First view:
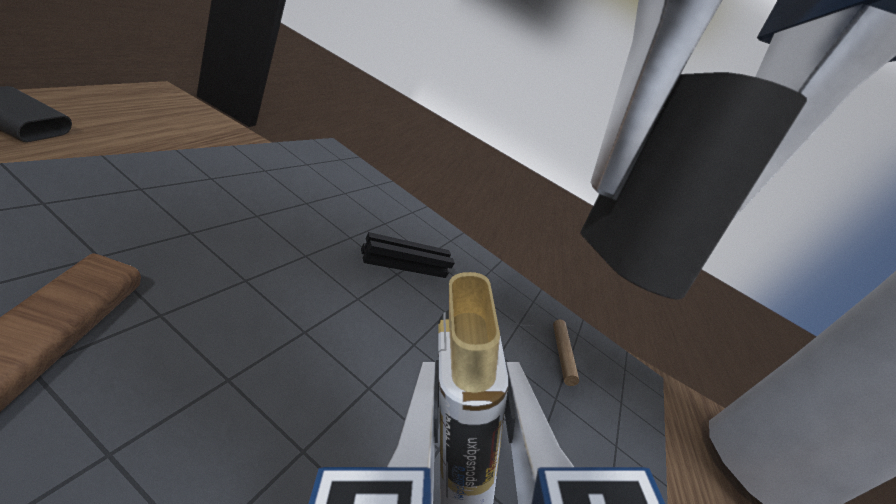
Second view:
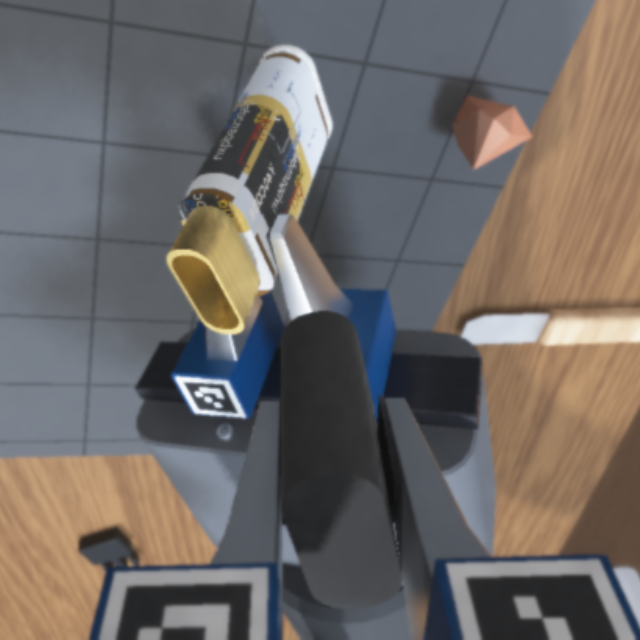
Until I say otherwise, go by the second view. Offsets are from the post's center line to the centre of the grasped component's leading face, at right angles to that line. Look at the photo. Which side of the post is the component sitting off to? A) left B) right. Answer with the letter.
B
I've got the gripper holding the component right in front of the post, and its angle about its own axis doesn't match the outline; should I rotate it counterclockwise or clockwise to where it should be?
Rotate it 3.0° counterclockwise.
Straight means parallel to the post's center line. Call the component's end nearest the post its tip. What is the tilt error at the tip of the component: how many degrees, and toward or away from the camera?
19.1° away from the camera
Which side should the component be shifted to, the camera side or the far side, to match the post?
The far side, 10.7 mm.
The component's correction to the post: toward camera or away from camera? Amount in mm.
Away from camera, 10.7 mm.
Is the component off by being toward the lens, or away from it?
Toward the lens, 10.7 mm.
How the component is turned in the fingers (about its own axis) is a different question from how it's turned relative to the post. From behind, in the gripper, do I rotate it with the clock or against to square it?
with
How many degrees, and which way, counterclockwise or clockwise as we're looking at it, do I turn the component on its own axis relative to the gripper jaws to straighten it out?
11.6 degrees clockwise
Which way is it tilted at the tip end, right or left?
left
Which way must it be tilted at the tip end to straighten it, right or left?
right
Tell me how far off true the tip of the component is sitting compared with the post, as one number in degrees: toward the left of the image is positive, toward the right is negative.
10.8°
